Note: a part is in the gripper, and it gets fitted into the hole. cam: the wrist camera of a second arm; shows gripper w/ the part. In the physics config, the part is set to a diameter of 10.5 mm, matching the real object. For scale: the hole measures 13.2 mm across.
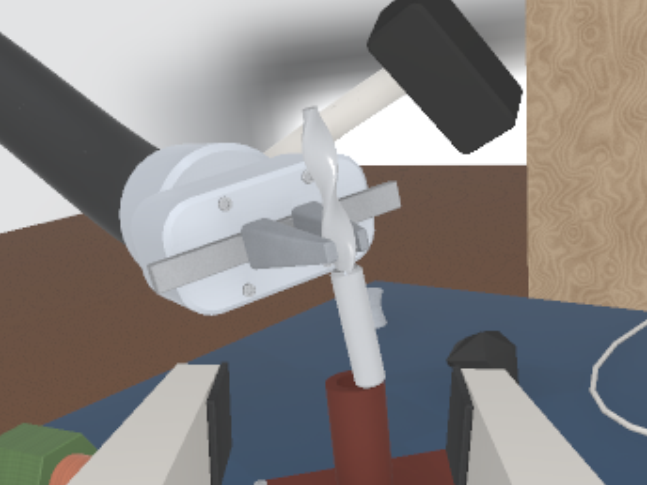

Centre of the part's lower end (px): (370, 382)
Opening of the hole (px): (354, 380)
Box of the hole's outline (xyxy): [336, 373, 373, 387]
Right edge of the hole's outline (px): (373, 378)
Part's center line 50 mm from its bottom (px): (339, 241)
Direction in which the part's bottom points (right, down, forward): [0.23, 0.89, 0.39]
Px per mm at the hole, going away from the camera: 1.1
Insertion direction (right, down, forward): [0.11, 0.92, 0.39]
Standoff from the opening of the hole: 3.1 mm
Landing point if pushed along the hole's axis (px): (371, 390)
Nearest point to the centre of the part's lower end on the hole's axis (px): (353, 372)

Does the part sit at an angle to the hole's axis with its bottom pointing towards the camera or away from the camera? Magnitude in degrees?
Away, 0.9°

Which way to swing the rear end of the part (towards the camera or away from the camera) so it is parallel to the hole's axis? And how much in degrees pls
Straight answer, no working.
Away, 0.9°

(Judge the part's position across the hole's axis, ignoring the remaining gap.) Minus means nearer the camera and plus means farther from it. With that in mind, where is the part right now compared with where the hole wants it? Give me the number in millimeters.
-10.9 mm

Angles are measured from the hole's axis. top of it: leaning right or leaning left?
left
